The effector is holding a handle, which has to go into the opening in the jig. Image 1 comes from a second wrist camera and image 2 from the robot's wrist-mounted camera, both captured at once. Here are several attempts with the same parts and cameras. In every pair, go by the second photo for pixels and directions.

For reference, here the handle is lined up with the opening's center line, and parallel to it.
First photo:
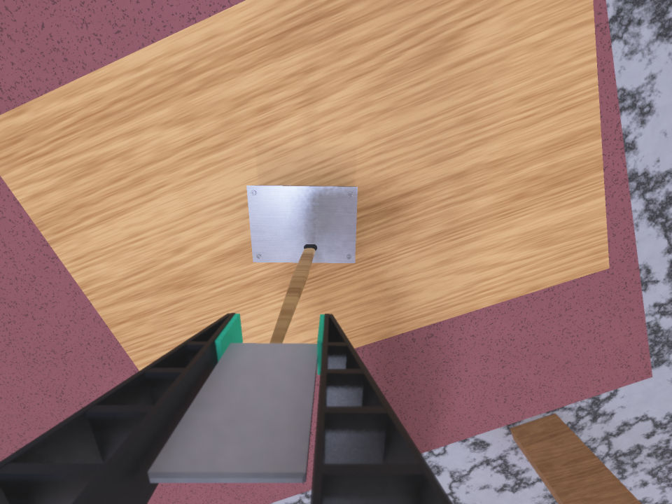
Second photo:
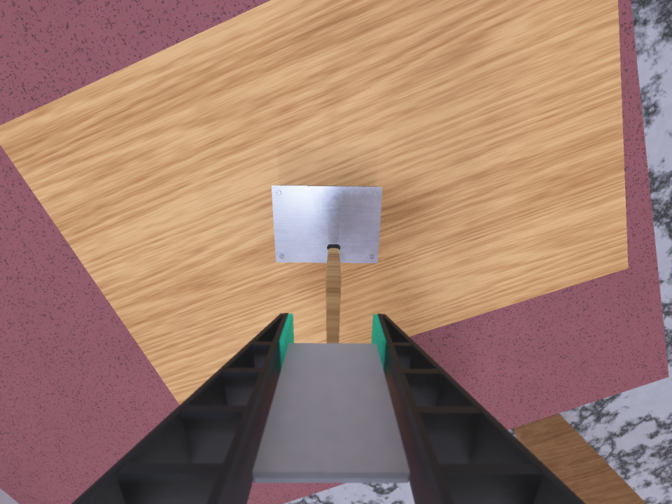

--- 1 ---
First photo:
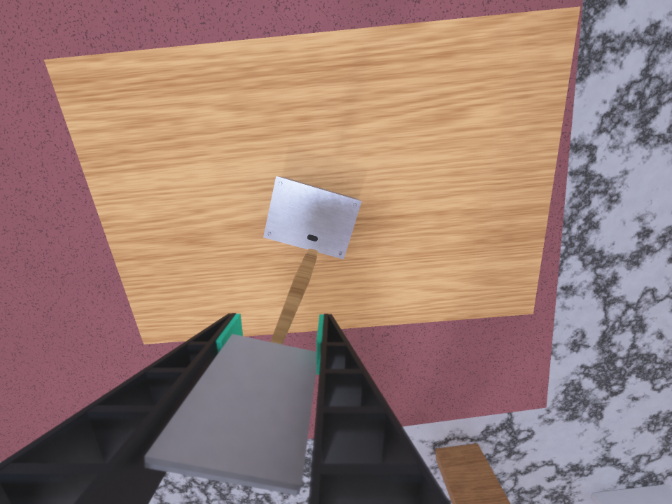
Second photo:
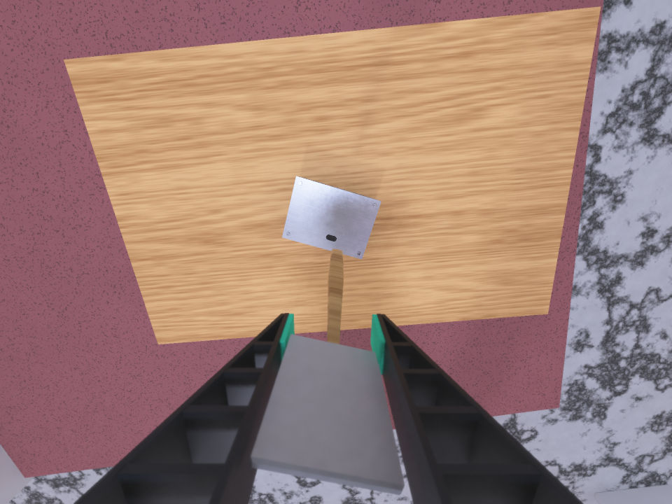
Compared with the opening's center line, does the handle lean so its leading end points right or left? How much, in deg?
Right, 1.3°
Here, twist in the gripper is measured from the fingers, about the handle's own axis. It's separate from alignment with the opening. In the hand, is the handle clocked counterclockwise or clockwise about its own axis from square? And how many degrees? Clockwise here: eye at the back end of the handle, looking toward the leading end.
Clockwise, 12.5°
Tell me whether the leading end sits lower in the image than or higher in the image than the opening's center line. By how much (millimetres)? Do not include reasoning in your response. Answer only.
Higher, 2.2 mm
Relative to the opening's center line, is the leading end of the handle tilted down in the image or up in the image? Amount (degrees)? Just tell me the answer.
Down, 0.4°
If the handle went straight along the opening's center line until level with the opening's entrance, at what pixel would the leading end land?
(336, 236)
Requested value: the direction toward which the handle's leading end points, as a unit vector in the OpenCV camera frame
[0.02, -0.27, 0.96]
